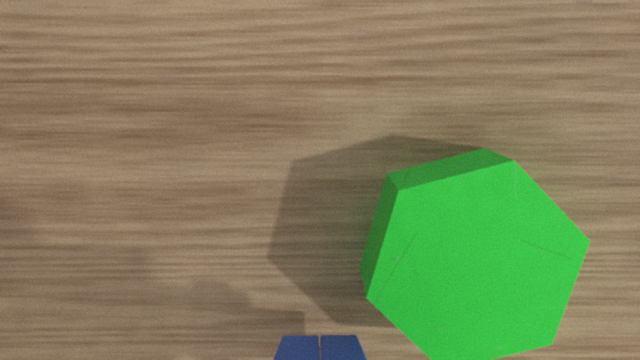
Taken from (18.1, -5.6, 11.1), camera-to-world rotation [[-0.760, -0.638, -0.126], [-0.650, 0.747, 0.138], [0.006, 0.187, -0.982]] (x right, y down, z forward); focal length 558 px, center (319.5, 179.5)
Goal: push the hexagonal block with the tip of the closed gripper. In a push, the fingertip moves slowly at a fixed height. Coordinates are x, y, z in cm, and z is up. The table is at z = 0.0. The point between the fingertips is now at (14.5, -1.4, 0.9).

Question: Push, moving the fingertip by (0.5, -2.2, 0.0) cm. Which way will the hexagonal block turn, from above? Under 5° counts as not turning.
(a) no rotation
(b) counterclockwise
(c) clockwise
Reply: c

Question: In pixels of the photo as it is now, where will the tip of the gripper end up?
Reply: (374, 260)
